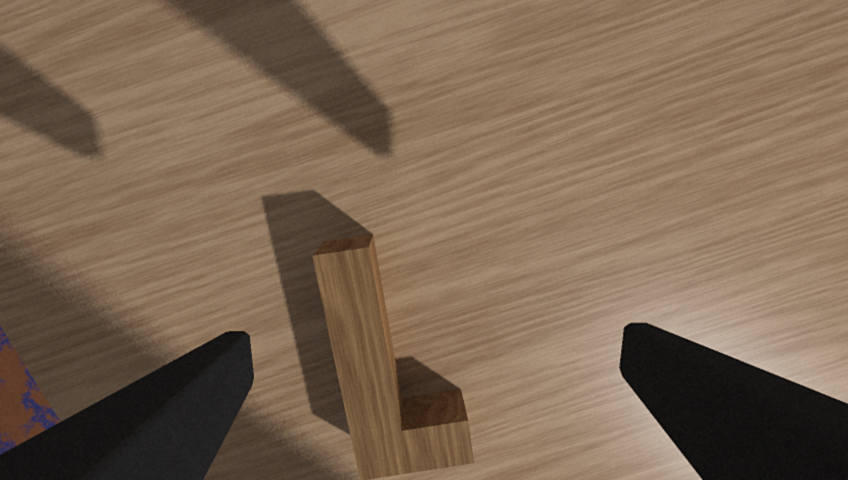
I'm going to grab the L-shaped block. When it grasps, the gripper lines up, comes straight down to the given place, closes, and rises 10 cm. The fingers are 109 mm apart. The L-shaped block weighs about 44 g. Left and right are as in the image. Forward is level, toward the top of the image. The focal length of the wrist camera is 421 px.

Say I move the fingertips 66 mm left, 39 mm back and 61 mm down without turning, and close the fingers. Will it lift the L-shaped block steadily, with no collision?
Yes.

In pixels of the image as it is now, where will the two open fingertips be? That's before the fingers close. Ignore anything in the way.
(155, 372) and (402, 366)

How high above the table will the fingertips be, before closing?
12 mm

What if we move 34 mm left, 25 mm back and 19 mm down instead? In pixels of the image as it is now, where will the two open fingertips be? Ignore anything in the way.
(178, 397) and (493, 388)
